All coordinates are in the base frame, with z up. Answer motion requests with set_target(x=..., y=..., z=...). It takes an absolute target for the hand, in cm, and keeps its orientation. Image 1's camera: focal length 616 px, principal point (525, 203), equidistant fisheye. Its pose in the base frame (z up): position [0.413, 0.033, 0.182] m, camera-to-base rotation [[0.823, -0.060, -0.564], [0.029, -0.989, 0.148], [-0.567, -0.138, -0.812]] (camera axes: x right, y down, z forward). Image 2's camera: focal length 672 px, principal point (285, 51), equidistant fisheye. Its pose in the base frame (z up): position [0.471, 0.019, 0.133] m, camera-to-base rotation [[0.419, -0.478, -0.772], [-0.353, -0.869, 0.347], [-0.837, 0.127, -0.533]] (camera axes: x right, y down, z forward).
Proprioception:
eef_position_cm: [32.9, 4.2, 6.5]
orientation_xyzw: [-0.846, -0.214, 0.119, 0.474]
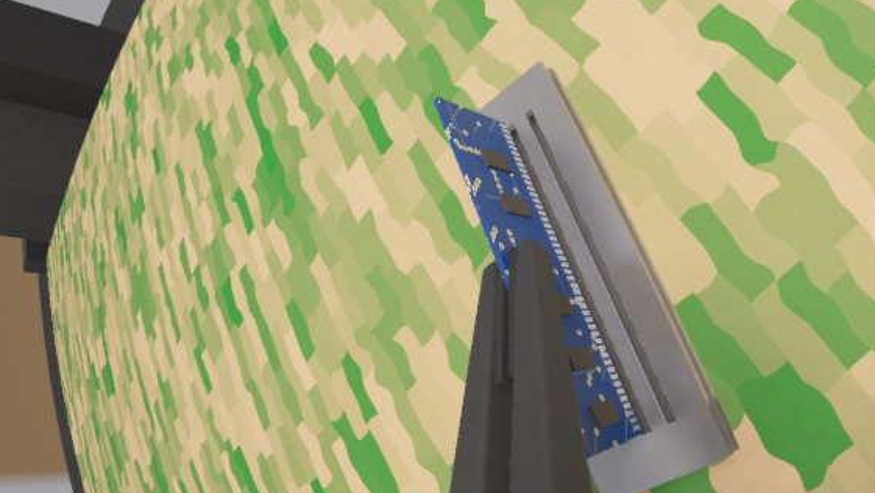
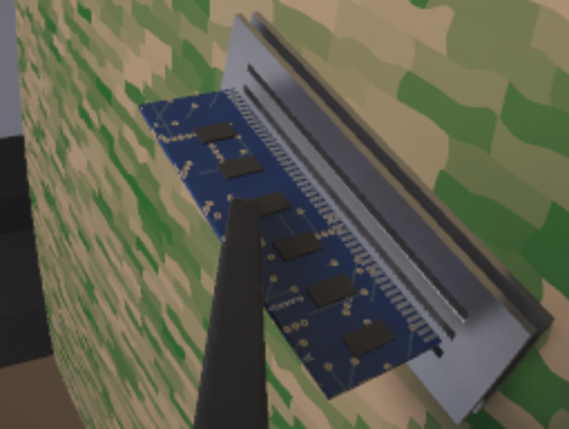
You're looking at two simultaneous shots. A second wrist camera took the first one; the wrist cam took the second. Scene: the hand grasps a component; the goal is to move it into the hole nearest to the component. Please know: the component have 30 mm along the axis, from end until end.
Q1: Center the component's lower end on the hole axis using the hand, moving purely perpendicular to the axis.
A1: set_target(x=32.9, y=4.2, z=6.5)
